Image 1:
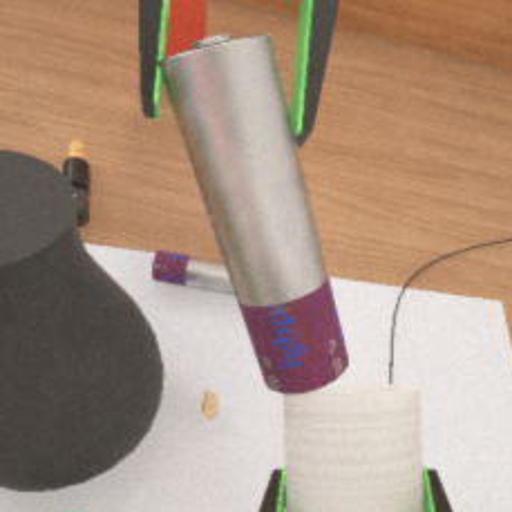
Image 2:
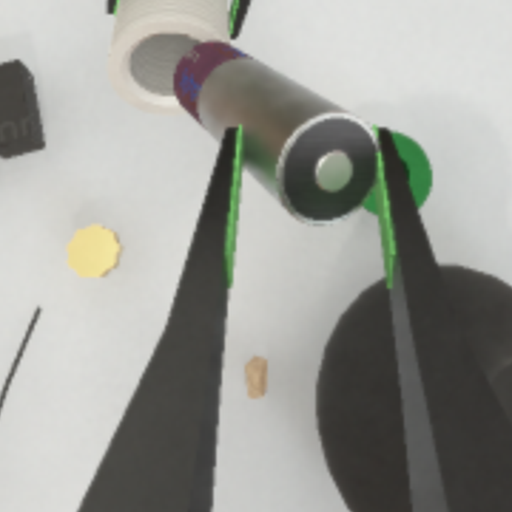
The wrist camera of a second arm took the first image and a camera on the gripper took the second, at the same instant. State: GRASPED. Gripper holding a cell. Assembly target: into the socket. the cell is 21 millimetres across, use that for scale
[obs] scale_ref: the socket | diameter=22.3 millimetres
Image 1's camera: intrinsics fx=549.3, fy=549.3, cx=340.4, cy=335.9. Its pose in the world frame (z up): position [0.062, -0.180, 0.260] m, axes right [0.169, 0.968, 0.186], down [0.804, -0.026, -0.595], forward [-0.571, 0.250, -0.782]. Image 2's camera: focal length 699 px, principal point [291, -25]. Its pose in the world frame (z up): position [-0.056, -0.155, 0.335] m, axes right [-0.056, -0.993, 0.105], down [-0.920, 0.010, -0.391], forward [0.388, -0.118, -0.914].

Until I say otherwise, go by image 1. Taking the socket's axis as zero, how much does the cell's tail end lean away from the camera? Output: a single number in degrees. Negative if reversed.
-29
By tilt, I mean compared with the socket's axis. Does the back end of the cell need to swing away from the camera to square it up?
Yes
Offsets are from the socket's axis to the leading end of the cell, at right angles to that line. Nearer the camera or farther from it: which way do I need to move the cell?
Farther from it.
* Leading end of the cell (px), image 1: [306, 369]
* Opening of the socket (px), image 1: [351, 389]
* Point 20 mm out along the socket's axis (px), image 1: [348, 308]
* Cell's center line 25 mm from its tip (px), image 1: [279, 274]
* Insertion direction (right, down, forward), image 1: [0.03, 1.00, -0.02]
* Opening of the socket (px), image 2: [169, 70]
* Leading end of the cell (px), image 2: [211, 78]
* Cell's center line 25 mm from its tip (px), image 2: [243, 103]
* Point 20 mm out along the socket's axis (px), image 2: [166, 121]
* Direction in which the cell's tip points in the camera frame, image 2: [-0.41, -0.10, 0.91]
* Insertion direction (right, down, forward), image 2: [-0.11, -0.53, 0.84]
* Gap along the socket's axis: 5 mm
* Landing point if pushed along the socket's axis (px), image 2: [210, 66]
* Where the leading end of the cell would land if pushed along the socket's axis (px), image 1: [307, 391]
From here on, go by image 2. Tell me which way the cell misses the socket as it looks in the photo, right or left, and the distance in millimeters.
Right, 11 millimeters
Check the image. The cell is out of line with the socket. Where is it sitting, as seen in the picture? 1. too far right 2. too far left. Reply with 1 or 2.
1
